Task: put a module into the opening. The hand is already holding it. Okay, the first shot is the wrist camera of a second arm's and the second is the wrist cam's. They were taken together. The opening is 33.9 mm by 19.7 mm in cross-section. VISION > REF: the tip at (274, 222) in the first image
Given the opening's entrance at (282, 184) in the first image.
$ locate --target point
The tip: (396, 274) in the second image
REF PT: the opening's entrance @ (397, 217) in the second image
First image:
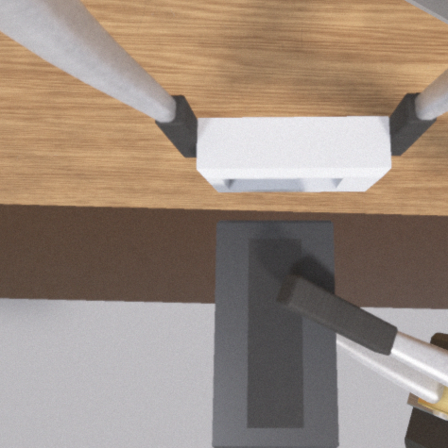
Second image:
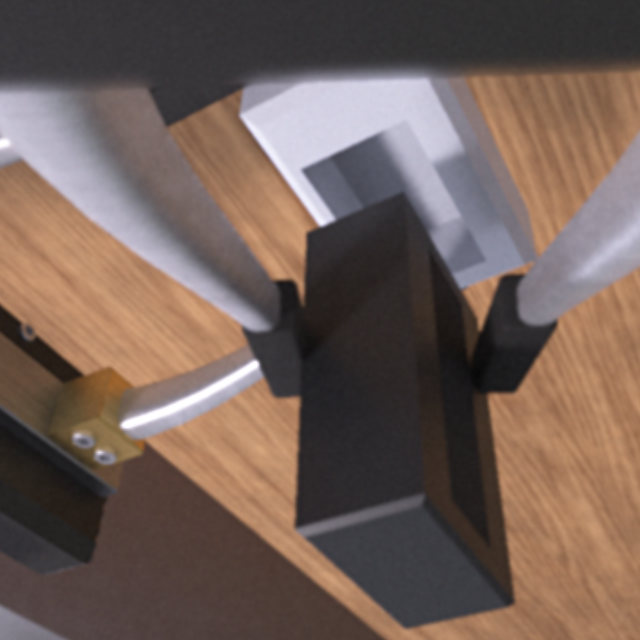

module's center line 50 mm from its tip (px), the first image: (275, 408)
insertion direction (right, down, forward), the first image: [0.00, -0.98, 0.20]
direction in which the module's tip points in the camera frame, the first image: [0.00, -0.98, 0.19]
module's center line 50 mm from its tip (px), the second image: (410, 529)
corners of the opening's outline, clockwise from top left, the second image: (299, 169), (406, 119), (486, 260), (390, 297)
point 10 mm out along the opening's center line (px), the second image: (399, 255)
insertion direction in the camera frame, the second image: [0.01, -0.78, 0.62]
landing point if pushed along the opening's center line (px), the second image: (394, 230)
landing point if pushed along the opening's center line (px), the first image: (274, 183)

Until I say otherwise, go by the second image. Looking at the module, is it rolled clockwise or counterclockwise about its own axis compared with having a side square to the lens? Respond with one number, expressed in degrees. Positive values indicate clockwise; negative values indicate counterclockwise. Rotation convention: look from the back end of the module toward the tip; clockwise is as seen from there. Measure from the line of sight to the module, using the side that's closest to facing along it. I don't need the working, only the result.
-23

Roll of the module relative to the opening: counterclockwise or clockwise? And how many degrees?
clockwise, 1°

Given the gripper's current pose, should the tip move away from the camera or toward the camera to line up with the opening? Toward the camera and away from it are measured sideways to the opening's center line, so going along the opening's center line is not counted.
toward

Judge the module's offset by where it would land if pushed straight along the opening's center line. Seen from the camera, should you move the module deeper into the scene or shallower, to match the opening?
Shallower

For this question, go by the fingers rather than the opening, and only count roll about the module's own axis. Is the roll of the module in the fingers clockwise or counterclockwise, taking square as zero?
counterclockwise
